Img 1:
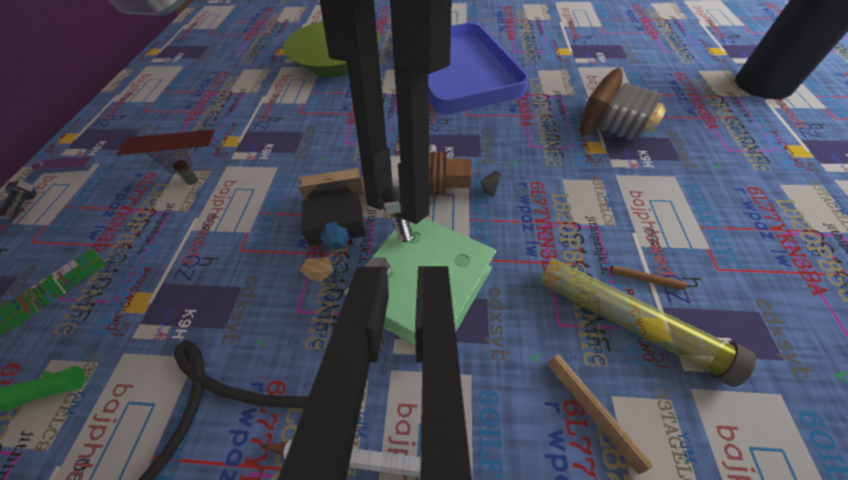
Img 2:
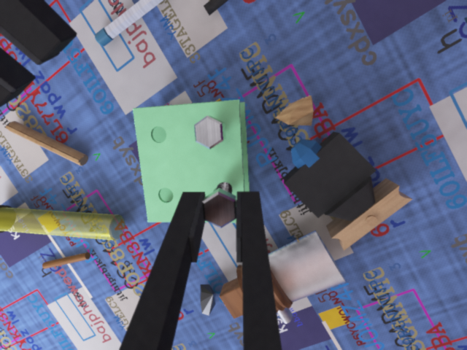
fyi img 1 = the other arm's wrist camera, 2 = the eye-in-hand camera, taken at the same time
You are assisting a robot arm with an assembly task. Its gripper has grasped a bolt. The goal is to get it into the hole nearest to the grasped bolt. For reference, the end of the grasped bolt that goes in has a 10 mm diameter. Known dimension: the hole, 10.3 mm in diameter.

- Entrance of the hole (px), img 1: x=413, y=237
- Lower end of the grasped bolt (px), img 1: x=405, y=237
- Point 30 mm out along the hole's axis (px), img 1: x=411, y=208
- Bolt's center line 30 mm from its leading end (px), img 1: x=395, y=204
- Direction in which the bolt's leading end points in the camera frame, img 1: [0.17, 0.63, 0.76]
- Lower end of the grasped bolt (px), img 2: x=224, y=189
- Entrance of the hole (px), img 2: x=220, y=194
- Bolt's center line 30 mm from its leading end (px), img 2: x=220, y=204
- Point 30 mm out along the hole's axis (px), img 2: x=207, y=210
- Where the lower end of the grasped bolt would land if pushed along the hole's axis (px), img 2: x=225, y=188
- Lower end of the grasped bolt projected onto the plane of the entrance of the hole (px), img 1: x=406, y=239
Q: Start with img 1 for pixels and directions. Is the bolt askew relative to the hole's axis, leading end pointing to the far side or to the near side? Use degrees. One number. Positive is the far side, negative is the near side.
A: -5
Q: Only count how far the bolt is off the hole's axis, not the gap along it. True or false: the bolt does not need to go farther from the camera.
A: False
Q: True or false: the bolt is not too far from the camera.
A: True
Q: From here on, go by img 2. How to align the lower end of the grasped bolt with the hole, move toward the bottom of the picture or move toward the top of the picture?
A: Down
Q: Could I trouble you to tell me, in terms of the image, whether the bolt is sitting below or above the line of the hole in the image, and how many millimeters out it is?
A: Above, 4.3 mm
